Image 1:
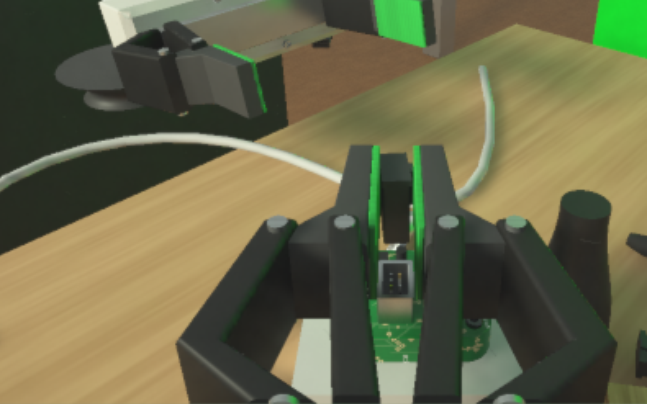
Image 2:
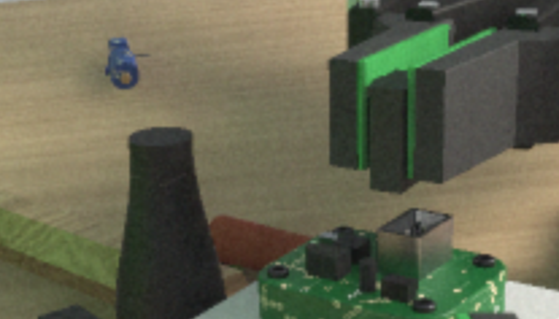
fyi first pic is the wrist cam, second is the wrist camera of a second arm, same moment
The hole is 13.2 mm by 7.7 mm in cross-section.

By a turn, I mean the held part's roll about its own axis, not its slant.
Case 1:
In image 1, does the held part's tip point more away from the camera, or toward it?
Away
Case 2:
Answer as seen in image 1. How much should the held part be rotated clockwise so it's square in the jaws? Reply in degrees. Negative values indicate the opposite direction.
5
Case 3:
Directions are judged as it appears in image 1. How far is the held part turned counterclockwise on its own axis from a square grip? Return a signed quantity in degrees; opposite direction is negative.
5
